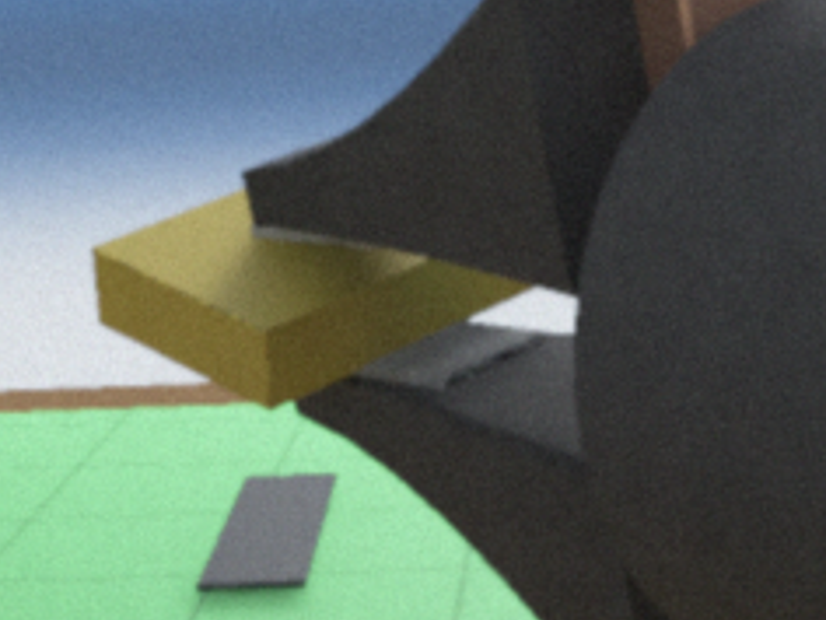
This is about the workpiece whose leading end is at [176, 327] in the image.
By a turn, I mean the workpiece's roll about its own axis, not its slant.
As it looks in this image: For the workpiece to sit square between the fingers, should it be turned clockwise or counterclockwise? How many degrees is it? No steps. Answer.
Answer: counterclockwise, 14.9°

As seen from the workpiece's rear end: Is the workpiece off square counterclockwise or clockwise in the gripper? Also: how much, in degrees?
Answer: counterclockwise, 14.9°

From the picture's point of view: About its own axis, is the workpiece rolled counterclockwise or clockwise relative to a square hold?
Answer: clockwise
